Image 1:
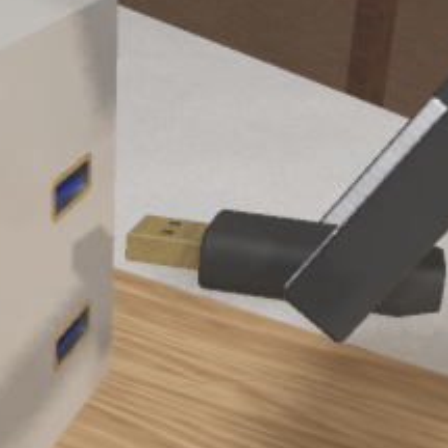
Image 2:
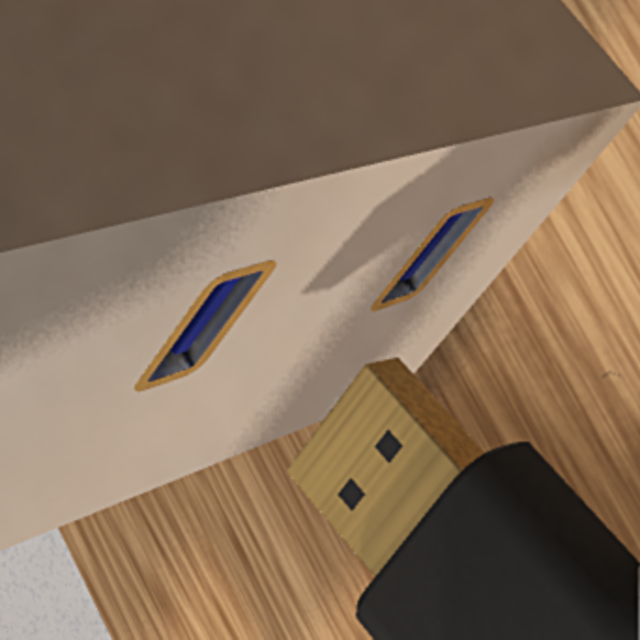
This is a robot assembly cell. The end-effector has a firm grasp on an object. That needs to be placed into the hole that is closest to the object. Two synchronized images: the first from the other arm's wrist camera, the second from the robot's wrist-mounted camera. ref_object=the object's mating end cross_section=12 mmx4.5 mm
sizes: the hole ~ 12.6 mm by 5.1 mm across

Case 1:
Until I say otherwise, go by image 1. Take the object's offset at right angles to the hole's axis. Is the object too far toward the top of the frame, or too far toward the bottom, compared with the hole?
Too far toward the bottom
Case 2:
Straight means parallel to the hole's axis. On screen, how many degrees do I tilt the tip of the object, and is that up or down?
3.0°, up
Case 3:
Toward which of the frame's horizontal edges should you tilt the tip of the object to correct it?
Toward the top edge
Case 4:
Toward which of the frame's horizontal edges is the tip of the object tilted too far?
Toward the bottom edge
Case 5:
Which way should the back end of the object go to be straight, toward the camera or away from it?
Toward the camera, by 5.7°.
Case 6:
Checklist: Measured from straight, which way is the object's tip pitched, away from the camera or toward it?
The tip is pitched 5.7° toward the camera.
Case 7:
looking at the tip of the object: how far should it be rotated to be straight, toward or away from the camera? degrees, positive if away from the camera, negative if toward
+5.7°
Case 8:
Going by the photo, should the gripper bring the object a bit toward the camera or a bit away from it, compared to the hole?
A bit toward the camera, 3.0 mm.
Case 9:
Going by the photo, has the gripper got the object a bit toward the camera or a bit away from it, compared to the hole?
A bit away from the camera, 3.0 mm.
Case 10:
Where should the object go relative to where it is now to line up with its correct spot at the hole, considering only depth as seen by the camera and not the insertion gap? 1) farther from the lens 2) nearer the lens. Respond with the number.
2
